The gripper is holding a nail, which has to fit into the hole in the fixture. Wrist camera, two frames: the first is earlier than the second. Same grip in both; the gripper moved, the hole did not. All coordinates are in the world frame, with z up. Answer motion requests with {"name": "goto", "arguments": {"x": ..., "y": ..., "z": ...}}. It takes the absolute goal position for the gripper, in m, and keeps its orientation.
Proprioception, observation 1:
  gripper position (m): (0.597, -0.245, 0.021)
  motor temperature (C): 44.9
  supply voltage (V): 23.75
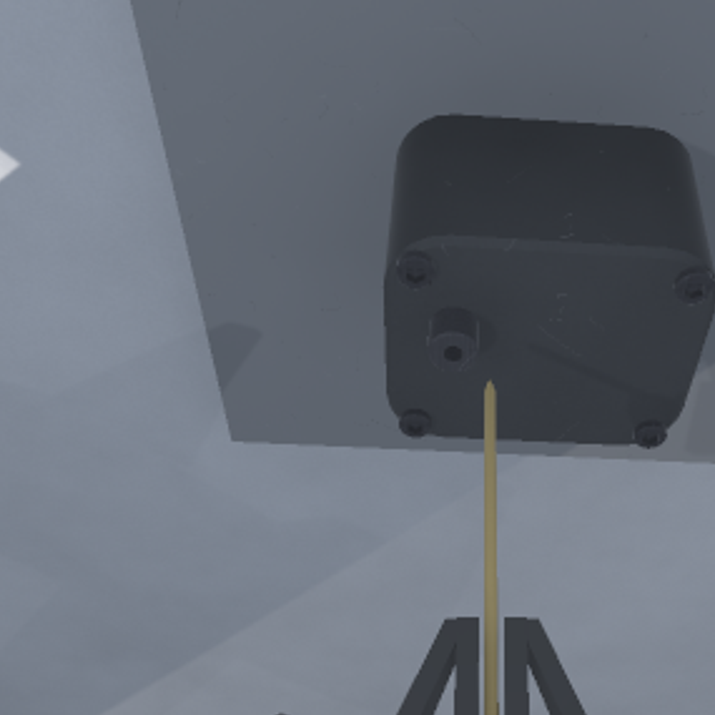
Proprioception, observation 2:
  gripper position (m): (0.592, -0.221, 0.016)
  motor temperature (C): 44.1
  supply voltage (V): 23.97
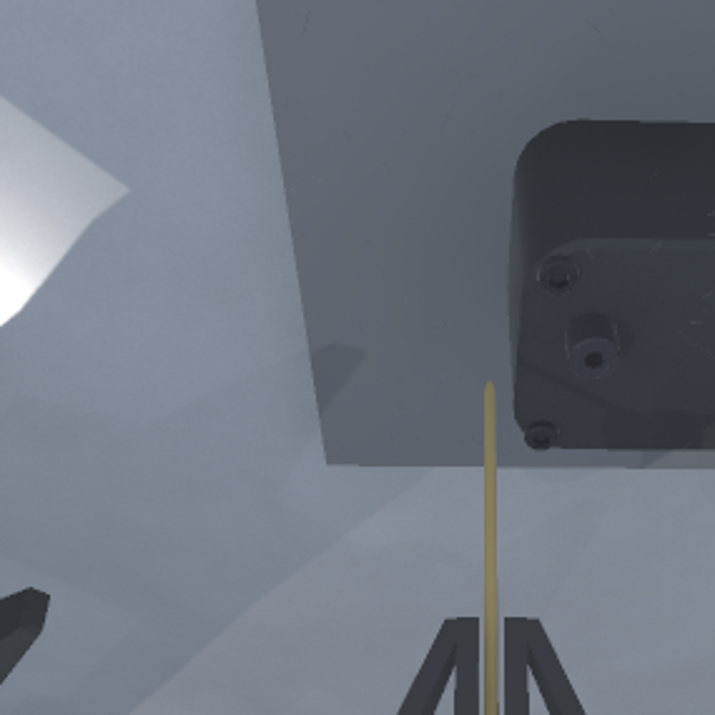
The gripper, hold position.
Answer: {"name": "goto", "arguments": {"x": 0.592, "y": -0.221, "z": 0.016}}
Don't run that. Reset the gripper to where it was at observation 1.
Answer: {"name": "goto", "arguments": {"x": 0.597, "y": -0.245, "z": 0.021}}
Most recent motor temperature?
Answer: 44.1 C
